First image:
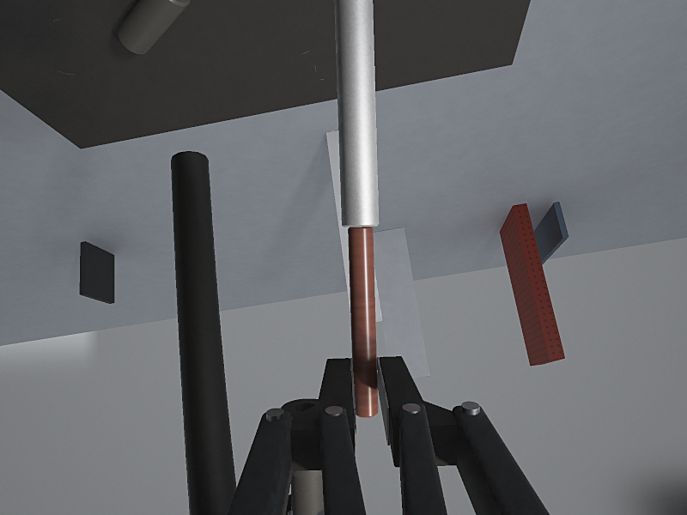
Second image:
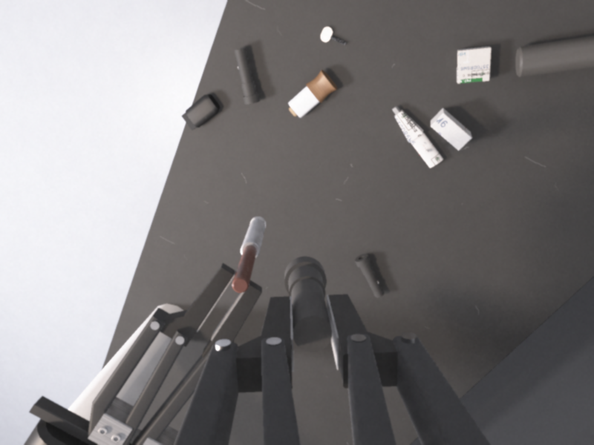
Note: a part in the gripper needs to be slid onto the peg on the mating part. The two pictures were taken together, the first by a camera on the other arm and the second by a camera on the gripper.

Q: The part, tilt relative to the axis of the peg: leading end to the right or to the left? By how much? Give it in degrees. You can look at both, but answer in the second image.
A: 0.1° left
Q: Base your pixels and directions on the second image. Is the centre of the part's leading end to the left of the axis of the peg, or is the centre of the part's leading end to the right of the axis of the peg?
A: Right
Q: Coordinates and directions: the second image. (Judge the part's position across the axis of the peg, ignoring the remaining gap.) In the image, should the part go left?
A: Yes
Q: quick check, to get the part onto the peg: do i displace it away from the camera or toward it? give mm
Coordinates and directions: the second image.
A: away from the camera, 10 mm
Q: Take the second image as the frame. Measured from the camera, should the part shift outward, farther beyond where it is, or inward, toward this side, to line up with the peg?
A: Outward
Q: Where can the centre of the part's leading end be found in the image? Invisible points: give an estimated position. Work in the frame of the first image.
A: x=305, y=407
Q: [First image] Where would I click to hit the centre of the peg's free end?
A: x=366, y=413
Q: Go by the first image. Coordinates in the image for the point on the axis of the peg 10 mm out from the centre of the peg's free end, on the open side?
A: x=366, y=441
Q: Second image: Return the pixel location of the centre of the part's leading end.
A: x=304, y=275
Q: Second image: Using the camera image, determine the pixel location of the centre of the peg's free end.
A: x=240, y=285
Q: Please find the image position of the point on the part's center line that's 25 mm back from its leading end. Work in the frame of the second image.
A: x=307, y=294
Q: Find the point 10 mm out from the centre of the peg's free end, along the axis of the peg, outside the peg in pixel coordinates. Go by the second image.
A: x=238, y=292
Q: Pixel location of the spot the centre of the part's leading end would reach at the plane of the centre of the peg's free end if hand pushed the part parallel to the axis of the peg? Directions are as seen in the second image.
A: x=304, y=271
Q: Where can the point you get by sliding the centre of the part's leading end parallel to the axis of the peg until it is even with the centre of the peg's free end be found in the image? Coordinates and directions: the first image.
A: x=304, y=392
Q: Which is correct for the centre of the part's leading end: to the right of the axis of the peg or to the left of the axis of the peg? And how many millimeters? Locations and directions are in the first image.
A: 22 mm left
